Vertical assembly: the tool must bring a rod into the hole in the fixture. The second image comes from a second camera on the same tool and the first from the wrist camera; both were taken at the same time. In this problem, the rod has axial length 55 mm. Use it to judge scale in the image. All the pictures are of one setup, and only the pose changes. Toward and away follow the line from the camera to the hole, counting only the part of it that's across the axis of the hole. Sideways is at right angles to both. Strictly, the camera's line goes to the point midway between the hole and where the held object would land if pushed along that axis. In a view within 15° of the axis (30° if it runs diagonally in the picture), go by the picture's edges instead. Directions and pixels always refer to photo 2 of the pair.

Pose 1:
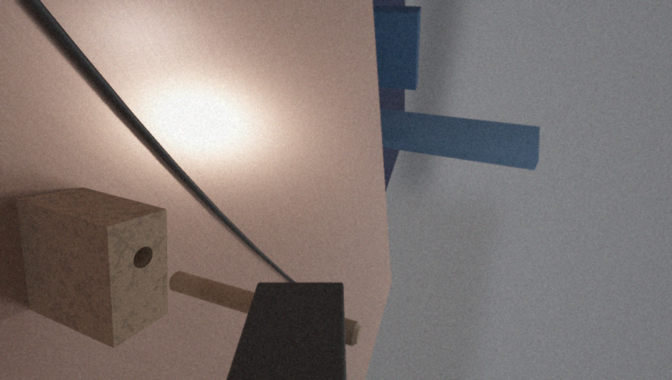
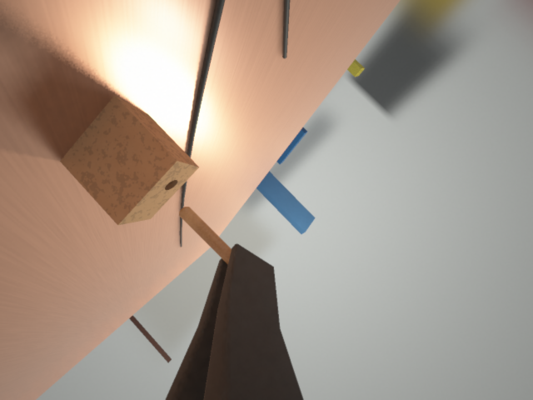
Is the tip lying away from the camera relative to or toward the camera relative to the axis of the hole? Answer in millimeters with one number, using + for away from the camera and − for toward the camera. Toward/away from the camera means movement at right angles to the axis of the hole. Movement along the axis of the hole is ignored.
1.9
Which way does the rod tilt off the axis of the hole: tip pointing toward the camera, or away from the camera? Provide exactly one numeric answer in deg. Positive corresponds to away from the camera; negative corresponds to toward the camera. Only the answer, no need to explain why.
0
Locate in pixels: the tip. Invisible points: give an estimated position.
(182, 209)

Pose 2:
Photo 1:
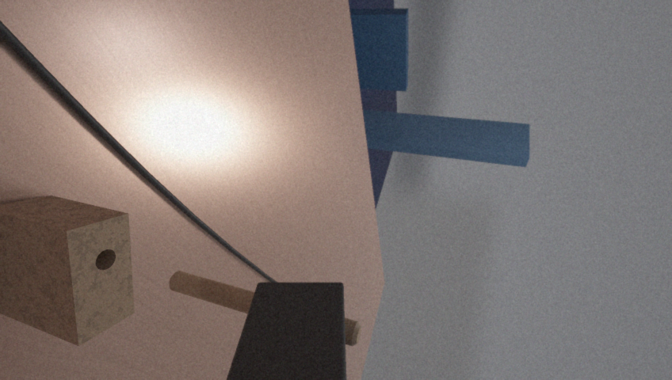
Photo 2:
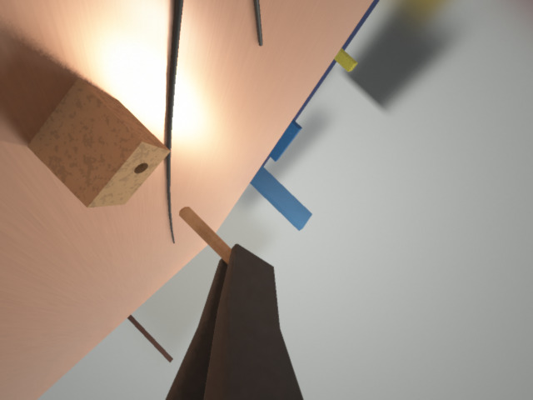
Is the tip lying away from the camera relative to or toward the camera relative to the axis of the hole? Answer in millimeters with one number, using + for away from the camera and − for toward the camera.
0.0
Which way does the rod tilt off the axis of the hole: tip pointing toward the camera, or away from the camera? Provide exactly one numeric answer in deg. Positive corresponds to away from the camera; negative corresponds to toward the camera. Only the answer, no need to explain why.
0
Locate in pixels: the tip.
(182, 209)
